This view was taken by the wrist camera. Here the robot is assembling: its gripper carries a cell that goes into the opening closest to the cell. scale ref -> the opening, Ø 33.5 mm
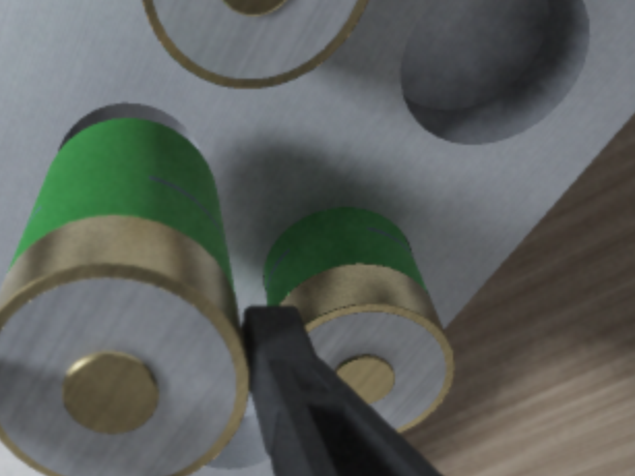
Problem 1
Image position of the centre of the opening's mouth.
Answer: [129, 178]

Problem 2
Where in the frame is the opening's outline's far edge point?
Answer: [114, 243]

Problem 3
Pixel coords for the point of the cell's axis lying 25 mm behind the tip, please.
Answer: [123, 262]

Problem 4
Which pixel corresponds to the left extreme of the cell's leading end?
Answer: [43, 186]

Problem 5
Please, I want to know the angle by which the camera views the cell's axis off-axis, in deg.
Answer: 21

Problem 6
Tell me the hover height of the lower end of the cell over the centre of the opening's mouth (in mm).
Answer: 26.6

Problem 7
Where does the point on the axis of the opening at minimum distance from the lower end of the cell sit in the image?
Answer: [115, 233]

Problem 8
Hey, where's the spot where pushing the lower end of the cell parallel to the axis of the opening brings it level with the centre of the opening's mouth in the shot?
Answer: [141, 153]

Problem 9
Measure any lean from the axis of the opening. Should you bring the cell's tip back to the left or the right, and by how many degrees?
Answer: The right, 3°

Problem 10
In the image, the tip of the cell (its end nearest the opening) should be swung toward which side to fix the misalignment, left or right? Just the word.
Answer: right

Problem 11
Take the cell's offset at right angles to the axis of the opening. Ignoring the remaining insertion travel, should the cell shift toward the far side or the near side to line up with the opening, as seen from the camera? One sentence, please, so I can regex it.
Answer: It should shift toward the far side.

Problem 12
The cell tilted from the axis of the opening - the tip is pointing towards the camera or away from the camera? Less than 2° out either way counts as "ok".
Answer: away

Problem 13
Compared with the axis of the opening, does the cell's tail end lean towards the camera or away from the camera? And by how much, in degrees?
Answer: 5° towards

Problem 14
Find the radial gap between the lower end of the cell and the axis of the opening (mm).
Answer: 6.5
